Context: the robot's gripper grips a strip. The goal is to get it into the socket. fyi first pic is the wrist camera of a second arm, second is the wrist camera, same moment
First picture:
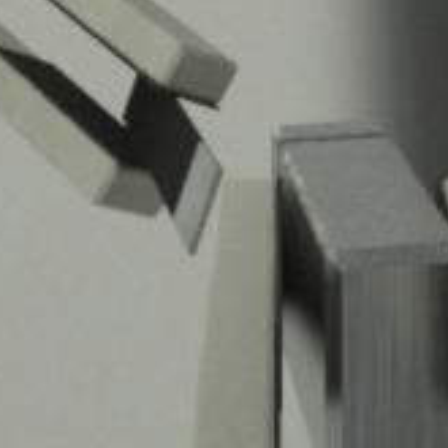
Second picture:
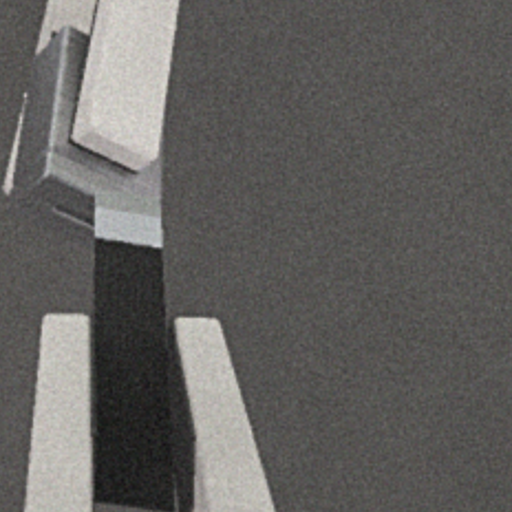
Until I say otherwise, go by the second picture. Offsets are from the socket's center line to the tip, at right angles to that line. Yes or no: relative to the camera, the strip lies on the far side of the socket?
No
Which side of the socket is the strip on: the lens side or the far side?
the lens side
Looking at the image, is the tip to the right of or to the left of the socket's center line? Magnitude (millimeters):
7.1 mm right
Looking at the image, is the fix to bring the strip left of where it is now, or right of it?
The fix is to bring it left.
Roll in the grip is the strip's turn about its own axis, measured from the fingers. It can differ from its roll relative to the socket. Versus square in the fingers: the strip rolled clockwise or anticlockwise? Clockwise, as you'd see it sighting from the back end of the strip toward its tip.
clockwise
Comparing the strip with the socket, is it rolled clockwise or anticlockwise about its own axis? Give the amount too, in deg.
20.0° anticlockwise
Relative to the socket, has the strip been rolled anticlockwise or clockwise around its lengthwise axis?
anticlockwise
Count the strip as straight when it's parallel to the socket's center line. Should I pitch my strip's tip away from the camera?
No.
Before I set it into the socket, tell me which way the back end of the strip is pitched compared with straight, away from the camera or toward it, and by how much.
Toward the camera by 6.0°
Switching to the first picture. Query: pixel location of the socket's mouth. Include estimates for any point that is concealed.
(327, 218)
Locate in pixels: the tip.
(206, 212)
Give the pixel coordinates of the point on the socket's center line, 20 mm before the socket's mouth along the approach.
(300, 158)
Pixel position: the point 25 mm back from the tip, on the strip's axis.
(167, 142)
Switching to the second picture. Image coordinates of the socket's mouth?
(84, 220)
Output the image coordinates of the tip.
(127, 195)
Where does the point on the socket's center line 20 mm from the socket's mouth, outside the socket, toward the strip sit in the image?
(73, 325)
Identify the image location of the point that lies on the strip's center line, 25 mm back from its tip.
(130, 325)
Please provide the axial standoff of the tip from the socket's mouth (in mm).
3.5
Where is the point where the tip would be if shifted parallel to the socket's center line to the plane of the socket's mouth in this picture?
(128, 178)
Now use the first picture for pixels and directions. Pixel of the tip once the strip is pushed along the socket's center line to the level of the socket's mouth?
(209, 223)
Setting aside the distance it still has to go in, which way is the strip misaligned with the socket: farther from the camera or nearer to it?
Nearer
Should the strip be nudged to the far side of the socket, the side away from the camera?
Yes
